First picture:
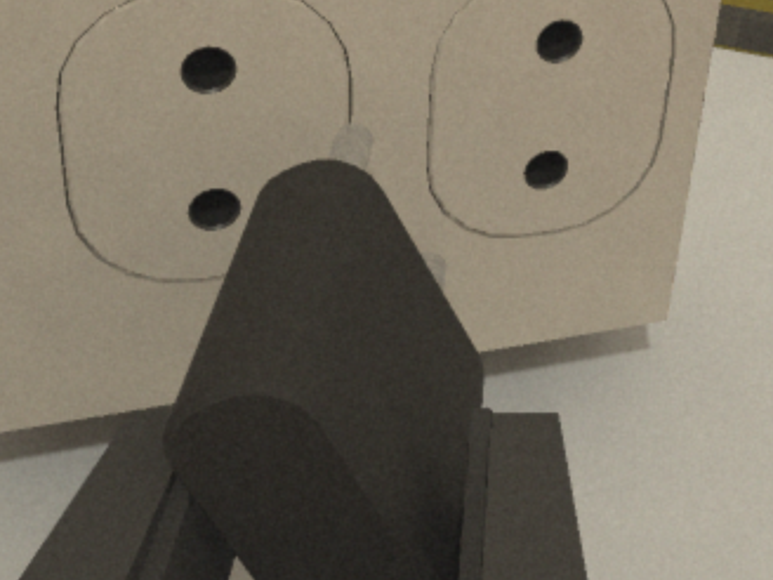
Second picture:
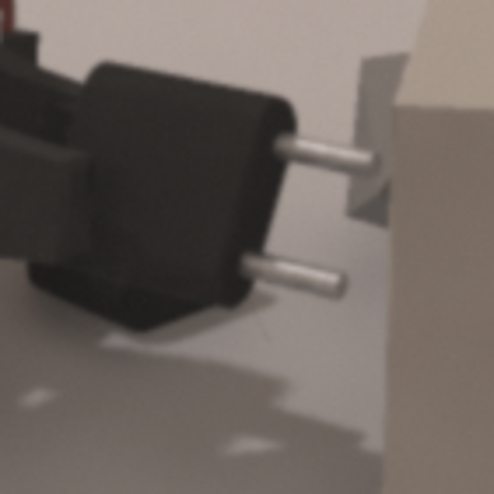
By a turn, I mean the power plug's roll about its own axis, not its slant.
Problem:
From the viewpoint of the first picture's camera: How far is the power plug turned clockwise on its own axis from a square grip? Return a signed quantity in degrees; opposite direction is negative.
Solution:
-25

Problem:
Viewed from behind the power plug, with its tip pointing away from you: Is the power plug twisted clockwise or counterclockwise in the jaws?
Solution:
counterclockwise

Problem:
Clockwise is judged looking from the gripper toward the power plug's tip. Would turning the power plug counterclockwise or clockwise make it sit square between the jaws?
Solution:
clockwise

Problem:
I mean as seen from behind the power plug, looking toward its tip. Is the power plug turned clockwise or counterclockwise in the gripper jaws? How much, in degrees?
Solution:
counterclockwise, 25°
